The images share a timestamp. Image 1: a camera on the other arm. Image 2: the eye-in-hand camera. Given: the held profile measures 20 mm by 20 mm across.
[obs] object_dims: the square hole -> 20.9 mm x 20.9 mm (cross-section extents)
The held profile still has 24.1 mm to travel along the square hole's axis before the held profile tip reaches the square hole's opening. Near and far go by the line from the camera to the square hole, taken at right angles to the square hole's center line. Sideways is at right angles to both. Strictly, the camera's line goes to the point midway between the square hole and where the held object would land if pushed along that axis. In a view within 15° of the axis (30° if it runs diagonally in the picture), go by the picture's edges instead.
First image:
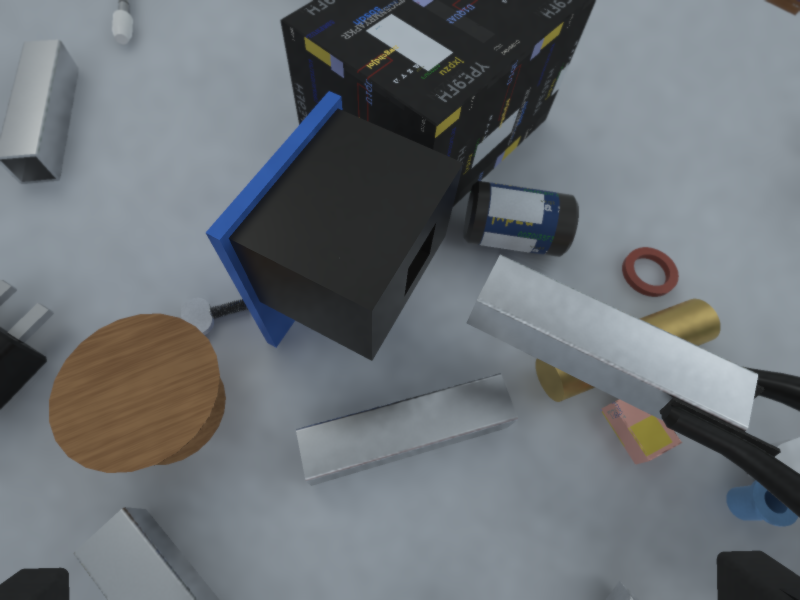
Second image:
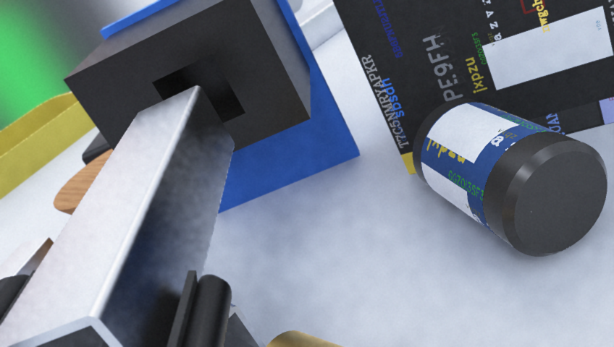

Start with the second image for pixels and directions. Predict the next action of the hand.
It's lined up and straight, so slide it straight in.

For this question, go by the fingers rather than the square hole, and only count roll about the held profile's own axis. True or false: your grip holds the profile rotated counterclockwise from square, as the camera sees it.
True

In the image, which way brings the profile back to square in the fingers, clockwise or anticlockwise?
clockwise

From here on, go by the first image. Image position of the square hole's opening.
(419, 260)

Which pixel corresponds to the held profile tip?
(482, 289)

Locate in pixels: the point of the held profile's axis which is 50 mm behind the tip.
(622, 356)

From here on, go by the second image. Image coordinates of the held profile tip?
(186, 130)

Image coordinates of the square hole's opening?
(199, 97)

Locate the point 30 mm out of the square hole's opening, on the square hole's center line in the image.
(180, 140)

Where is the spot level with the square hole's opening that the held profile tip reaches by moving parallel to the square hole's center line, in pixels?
(200, 97)

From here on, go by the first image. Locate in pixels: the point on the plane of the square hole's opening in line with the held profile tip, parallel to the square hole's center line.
(420, 259)
